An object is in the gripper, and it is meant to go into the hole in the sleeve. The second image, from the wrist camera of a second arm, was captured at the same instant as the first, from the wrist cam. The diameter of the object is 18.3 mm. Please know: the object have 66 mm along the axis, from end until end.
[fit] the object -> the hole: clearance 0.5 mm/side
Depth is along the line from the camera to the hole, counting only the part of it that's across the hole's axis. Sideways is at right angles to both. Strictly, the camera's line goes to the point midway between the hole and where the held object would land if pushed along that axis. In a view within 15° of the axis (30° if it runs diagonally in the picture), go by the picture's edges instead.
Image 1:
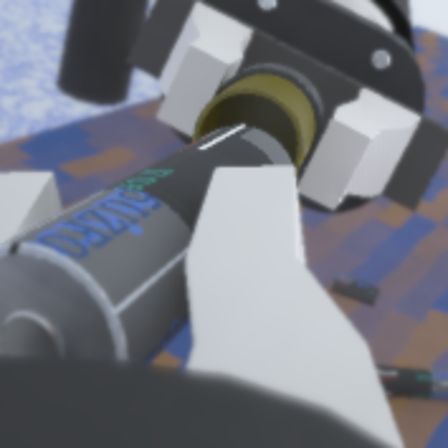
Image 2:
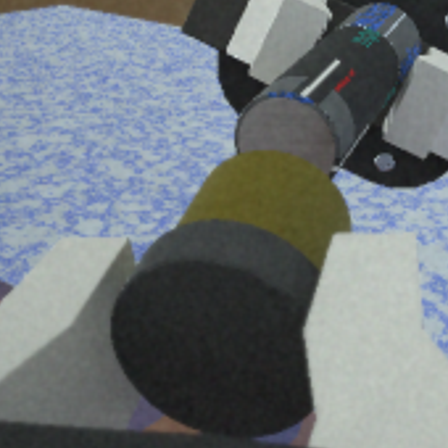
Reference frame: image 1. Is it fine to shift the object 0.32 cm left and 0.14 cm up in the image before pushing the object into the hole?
Not yet. Swing the object's back end 7° right, pivoting on its tip. Then make that move, and push it straight in.
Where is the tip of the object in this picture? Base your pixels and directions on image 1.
(242, 181)
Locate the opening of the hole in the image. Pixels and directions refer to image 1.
(247, 143)
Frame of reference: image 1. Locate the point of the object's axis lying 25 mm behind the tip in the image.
(187, 223)
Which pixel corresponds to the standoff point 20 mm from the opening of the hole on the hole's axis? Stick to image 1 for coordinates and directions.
(227, 166)
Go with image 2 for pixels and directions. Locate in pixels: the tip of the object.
(285, 146)
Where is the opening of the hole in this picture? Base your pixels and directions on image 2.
(273, 221)
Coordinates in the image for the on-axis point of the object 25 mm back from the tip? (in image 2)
(330, 97)
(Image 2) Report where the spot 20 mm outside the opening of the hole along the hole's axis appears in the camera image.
(301, 158)
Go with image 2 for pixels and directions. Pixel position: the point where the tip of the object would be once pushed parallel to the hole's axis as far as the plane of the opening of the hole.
(248, 220)
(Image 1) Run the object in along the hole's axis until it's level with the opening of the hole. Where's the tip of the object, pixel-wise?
(264, 151)
